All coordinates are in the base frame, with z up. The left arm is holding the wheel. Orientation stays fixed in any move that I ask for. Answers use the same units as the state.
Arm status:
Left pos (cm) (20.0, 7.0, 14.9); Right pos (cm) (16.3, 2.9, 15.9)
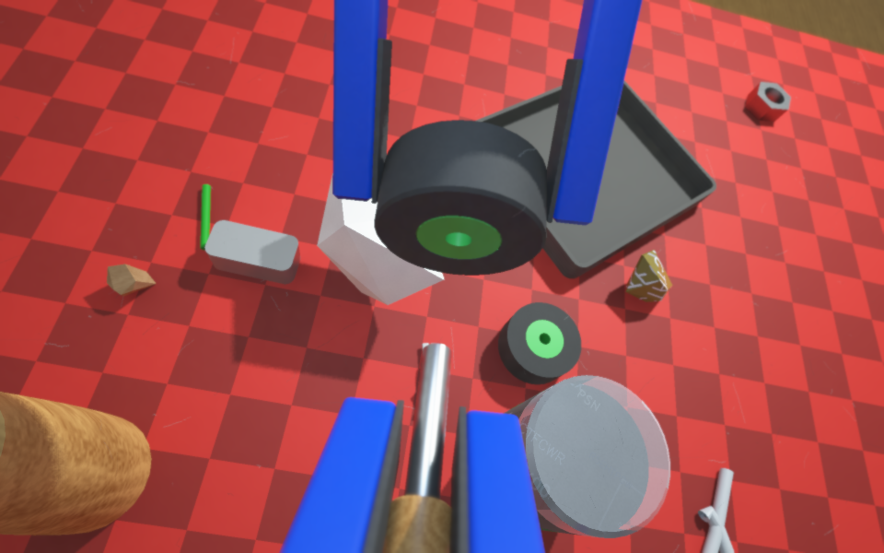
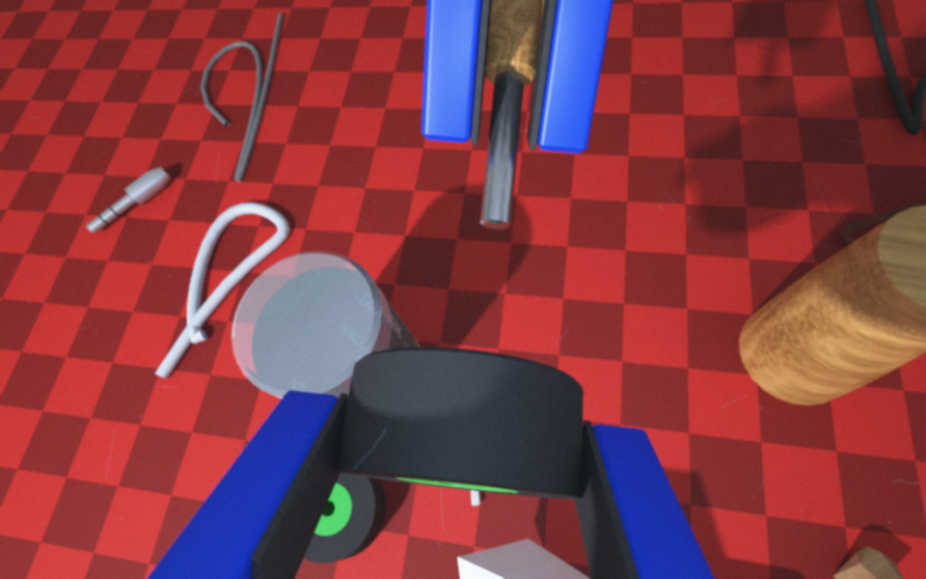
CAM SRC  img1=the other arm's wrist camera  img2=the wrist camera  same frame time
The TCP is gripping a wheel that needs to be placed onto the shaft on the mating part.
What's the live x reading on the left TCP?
20.0

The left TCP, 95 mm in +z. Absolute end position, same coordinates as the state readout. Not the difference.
(20.0, 7.0, 24.4)
